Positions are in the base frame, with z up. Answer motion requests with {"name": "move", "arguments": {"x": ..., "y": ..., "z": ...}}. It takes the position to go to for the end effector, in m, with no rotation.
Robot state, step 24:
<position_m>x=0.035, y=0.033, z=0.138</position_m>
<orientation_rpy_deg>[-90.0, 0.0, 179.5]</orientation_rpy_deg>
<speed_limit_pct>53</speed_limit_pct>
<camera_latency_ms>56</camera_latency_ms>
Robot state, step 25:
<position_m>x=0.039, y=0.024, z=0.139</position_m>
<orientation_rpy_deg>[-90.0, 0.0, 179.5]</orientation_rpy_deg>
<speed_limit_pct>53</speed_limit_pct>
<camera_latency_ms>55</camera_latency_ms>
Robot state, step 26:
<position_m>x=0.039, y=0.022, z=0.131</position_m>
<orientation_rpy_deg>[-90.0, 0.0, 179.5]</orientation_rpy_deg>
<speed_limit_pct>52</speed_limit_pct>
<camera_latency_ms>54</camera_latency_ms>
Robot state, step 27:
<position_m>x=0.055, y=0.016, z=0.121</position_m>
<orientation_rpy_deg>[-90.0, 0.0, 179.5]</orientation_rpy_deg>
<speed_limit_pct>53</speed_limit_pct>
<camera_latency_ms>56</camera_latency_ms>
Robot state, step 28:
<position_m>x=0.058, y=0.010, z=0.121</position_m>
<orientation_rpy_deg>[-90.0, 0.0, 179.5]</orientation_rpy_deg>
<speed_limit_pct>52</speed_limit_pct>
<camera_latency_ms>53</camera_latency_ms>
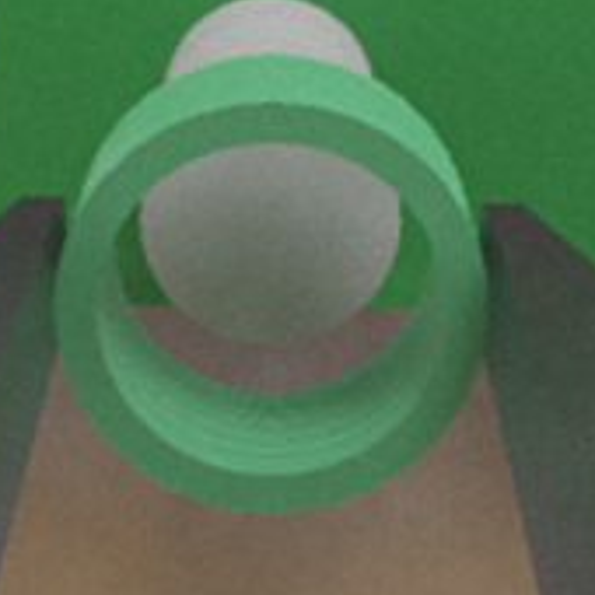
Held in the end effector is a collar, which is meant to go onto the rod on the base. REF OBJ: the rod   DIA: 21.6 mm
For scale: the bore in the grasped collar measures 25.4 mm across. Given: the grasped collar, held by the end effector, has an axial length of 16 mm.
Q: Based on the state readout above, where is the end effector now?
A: x=0.058, y=0.010, z=0.121
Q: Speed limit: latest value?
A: 52%
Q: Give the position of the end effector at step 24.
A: x=0.035, y=0.033, z=0.138
